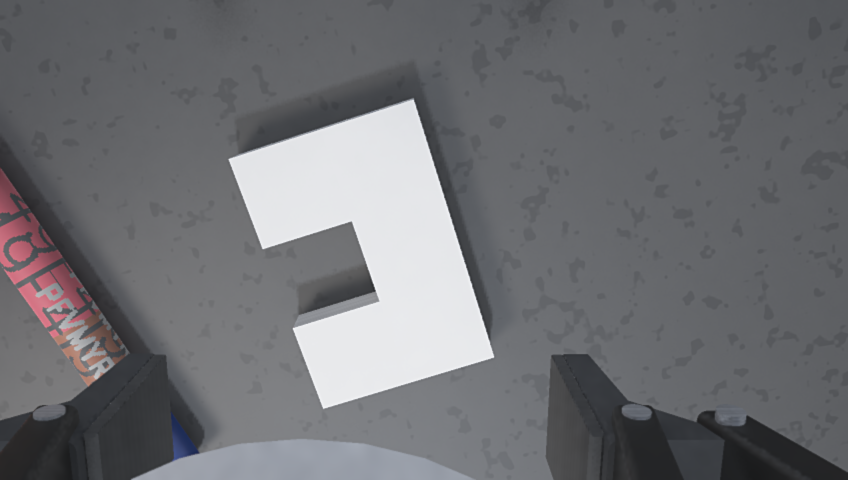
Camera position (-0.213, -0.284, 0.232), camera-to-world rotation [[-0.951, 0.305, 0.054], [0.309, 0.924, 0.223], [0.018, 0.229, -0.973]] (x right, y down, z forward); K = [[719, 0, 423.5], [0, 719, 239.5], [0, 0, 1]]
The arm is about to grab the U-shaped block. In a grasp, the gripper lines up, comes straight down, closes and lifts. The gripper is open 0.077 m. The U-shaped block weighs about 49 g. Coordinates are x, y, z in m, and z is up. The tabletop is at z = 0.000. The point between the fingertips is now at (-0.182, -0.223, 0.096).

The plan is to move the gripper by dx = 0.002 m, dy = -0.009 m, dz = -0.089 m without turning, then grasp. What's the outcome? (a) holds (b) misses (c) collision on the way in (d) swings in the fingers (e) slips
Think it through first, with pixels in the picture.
Open fingertips: (244, 257) and (483, 258)
Their height above the table: 0.007 m
Way in: clear.
The fingers overlap it by 0.006 m from their tips.
Width at the pads: 0.068 m
Once gripped, the pads press on it about 15° from head-on.
Weight: about 49 g
Center of mass: (375, 254), 0.005 m horizontally from the middle of where it's gripped
The pads can hold that.
Answer: a
